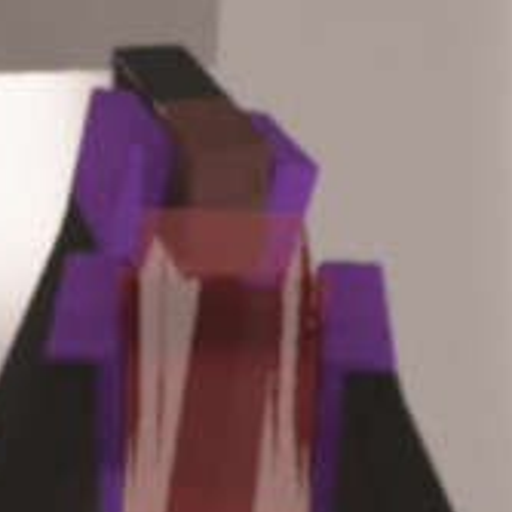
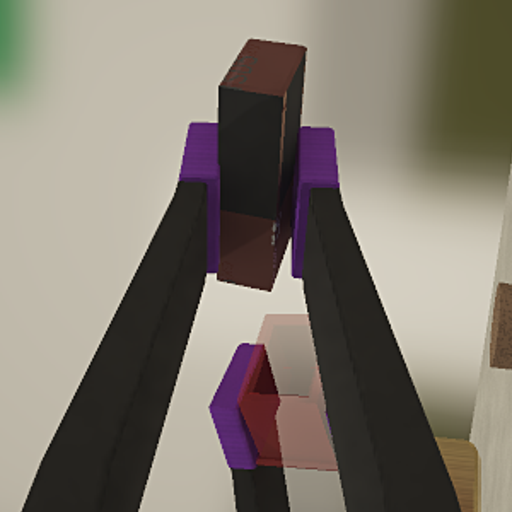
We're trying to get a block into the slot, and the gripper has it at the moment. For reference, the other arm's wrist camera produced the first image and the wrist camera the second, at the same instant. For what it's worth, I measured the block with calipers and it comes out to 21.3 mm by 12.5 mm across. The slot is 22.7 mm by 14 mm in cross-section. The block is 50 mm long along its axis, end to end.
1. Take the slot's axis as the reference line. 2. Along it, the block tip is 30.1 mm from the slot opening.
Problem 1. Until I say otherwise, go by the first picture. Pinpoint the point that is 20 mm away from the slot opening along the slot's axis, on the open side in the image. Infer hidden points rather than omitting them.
[219, 256]
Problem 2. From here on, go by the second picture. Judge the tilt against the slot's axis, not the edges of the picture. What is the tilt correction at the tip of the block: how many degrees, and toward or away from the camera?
5° toward the camera
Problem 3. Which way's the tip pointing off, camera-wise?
Away from the camera.
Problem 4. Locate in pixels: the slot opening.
[289, 355]
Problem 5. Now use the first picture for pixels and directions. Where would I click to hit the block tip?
[228, 214]
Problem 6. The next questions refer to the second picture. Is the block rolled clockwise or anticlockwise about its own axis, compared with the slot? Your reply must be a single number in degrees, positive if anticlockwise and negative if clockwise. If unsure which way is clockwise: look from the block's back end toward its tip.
0
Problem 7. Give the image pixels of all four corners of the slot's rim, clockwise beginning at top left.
[273, 322], [324, 322], [306, 392], [251, 390]
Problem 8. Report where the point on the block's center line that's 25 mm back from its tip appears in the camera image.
[259, 170]
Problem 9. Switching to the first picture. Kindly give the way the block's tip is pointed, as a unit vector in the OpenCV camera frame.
[0.25, 0.47, -0.85]
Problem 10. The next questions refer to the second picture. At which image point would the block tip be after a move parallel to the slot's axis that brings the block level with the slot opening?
[286, 347]
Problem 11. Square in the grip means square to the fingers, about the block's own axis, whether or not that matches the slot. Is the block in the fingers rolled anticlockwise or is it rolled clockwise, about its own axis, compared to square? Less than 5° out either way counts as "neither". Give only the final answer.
Clockwise
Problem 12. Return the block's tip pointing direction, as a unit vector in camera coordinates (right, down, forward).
[-0.01, 0.81, 0.59]
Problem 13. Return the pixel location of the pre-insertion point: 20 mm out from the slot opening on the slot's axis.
[268, 297]
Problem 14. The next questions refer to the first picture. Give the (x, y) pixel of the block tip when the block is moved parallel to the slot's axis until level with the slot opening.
[229, 297]
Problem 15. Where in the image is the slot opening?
[219, 315]
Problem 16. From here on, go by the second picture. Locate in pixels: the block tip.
[255, 258]
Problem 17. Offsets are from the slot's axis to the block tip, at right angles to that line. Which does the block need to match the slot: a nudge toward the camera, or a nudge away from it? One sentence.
It needs a nudge toward the camera.
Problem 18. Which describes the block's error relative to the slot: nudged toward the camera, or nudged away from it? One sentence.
It's nudged away from the camera.
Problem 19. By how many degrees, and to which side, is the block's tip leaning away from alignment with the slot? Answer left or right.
16 degrees, left
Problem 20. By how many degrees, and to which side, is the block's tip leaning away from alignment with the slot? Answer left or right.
16 degrees, left
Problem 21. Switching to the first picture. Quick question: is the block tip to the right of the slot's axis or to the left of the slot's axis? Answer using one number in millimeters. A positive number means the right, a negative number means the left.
1
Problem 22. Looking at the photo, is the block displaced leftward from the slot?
No
